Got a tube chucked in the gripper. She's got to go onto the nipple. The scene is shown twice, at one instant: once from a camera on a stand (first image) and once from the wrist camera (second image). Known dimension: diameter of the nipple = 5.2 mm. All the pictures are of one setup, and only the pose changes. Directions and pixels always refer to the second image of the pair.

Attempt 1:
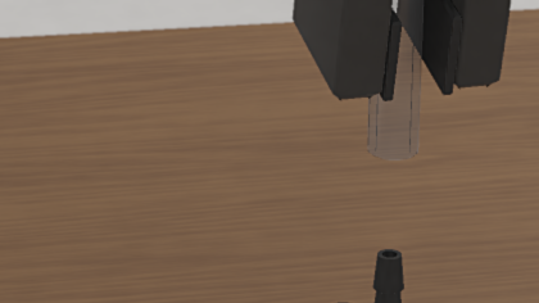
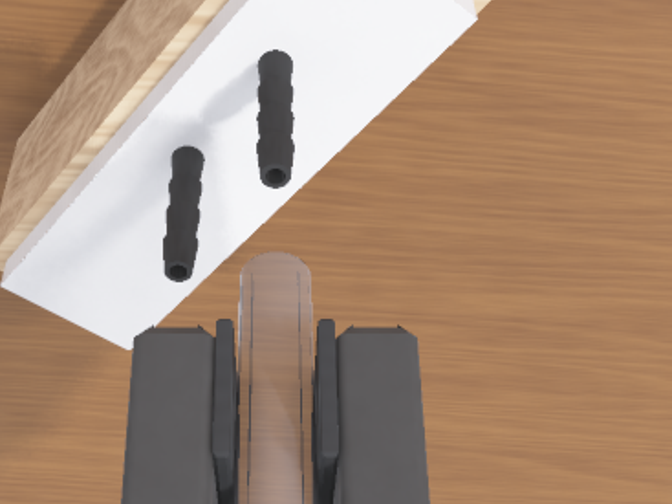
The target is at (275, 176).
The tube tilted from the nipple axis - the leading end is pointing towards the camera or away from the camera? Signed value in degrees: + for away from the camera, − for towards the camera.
0.0
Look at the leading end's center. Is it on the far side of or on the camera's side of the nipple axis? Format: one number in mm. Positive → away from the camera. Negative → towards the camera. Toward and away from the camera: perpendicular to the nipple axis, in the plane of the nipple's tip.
0.0
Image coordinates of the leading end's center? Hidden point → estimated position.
(275, 276)
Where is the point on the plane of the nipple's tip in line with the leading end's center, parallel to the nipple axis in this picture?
(275, 176)
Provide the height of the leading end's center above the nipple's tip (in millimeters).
18.5 mm

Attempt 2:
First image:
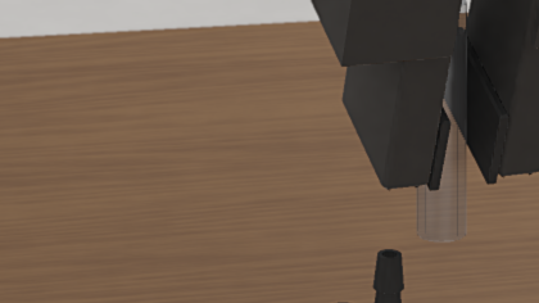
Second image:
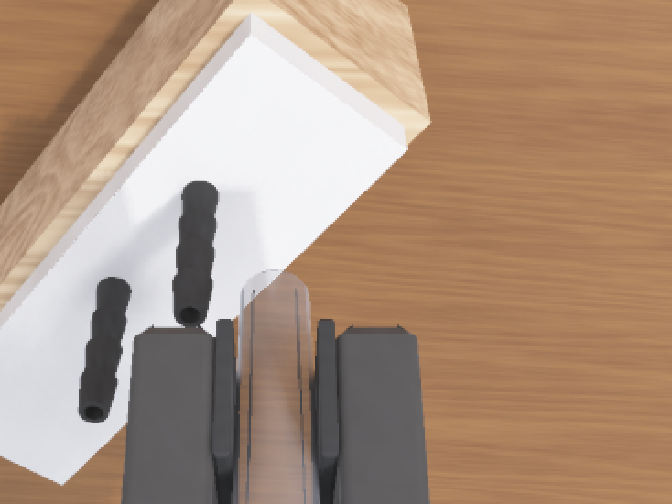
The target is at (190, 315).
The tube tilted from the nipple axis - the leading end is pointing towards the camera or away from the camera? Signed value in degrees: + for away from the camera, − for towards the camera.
6.4
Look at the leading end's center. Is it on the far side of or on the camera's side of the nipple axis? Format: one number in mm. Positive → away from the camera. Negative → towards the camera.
-4.0
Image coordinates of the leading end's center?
(274, 297)
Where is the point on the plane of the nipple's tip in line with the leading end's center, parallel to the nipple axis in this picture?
(274, 293)
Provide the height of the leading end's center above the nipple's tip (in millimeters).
0.8 mm

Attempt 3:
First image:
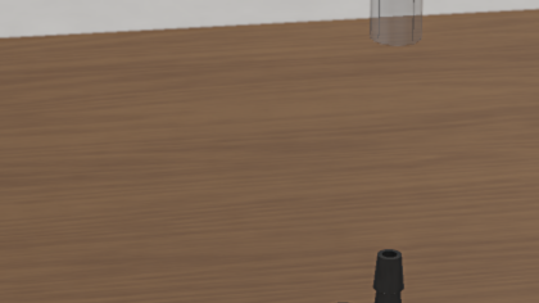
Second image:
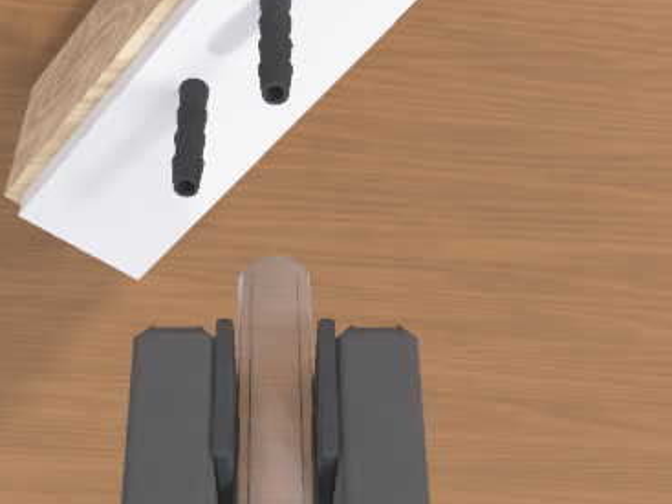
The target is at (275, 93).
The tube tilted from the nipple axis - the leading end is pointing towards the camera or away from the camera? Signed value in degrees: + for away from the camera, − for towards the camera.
2.7
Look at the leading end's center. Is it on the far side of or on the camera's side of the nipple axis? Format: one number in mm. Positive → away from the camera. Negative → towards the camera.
0.0
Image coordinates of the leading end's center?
(274, 280)
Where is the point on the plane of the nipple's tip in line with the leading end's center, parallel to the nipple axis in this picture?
(274, 93)
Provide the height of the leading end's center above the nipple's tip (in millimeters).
38.1 mm

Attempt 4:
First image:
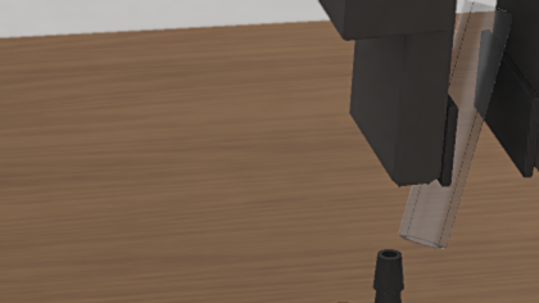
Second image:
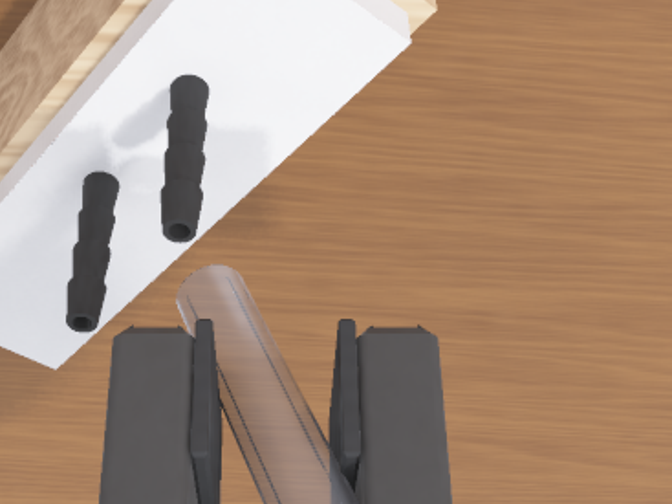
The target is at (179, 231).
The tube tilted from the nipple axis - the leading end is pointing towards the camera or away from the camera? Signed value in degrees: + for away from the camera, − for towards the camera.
13.1
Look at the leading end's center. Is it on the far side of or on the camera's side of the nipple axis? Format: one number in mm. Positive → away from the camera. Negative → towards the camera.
5.4
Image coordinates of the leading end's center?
(209, 292)
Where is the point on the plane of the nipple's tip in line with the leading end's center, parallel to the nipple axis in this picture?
(211, 264)
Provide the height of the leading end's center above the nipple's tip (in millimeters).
4.4 mm
